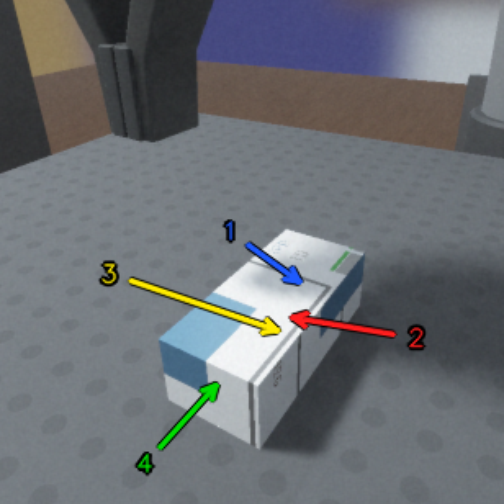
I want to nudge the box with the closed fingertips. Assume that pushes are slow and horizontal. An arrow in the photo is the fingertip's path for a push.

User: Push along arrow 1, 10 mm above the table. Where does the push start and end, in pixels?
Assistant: From [248, 245] to [299, 281]

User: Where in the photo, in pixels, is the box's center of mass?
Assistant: [275, 319]

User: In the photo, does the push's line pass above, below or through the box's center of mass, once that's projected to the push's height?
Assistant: Above it

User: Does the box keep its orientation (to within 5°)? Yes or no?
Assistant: No
